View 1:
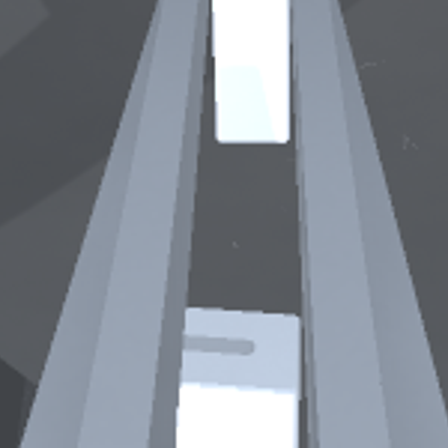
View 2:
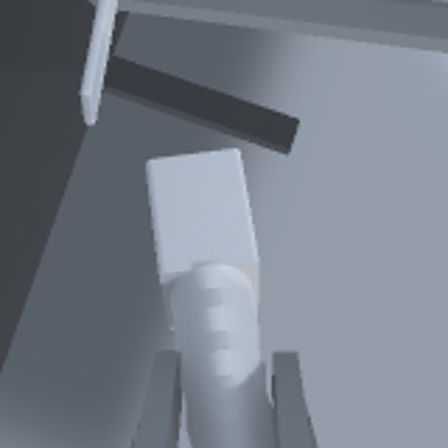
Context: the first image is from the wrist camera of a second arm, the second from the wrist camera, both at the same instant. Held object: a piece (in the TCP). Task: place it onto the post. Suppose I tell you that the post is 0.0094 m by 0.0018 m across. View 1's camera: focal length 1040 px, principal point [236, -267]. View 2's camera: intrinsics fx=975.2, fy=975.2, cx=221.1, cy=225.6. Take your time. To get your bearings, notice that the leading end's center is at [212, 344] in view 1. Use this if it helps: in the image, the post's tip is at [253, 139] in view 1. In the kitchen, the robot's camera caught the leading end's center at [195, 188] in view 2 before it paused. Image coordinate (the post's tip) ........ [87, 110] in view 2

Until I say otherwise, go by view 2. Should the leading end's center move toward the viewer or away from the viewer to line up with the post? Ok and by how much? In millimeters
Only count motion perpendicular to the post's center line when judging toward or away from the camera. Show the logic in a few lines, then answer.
View 2: leading end at [195, 188], post at [87, 110]
View 1: leading end at [212, 344], post at [253, 139]
Let g be the gap along the axis, d the offset away from view 2's camera, and s the offset to the right in view 2
s ≈ 17.7 mm
In view 2 it looks 7.9 mm out along the axis: 0.85 g + 0.52 d - 0.03 s = 7.9
In view 1 it looks -5.2 mm across the axis (right is positive): 1.0 d + 0.08 s = -5.2
Solving: g = 14.0 mm, d = -6.6 mm
Answer: away, 6.6 mm
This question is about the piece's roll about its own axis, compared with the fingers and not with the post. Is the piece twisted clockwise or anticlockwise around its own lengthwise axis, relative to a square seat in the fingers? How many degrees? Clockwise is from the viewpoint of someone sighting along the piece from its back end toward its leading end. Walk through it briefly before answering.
Across its leading end, its midline runs from [150, 194] to [240, 182]
Square in the fingers, that would run from [150, 194] to [240, 182]
So it's rolled about 0°
Answer: 0°
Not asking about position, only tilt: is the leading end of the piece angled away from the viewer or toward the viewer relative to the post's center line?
away
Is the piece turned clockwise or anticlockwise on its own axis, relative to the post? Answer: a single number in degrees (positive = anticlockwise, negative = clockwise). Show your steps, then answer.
Across its leading end, its midline runs from [150, 194] to [240, 182]
Matched to the post, that would run from [150, 193] to [240, 184]
So it's rolled about 4° anticlockwise
Answer: 4
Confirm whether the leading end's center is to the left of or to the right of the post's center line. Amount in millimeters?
right, 17.7 mm
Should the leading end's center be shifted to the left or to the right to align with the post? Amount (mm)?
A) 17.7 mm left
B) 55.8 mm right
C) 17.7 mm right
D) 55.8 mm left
A
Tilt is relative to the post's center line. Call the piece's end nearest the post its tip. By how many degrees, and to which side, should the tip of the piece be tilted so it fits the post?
13° to the right
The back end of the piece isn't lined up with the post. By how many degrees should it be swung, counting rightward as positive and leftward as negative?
-13°
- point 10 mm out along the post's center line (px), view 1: [254, 198]
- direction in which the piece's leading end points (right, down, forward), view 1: [0.01, -0.99, -0.13]
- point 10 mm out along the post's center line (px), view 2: [76, 166]
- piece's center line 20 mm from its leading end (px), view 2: [214, 317]
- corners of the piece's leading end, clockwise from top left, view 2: [144, 158], [239, 146], [240, 215], [156, 226]
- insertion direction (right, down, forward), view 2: [0.10, -0.89, 0.44]
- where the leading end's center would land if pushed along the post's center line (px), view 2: [206, 106]
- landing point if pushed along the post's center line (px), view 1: [209, 255]
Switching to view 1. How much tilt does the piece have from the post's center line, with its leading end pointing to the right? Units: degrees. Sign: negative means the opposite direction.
2
